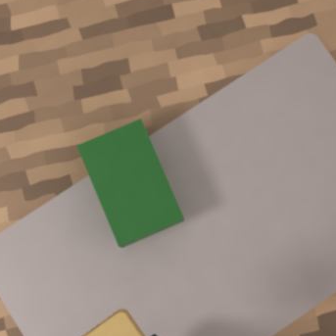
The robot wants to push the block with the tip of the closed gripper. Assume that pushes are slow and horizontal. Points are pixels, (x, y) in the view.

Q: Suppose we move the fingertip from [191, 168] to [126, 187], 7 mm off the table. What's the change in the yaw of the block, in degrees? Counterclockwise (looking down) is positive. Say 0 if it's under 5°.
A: 0

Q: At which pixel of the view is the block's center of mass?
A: [131, 184]

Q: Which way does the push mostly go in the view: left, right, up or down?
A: left
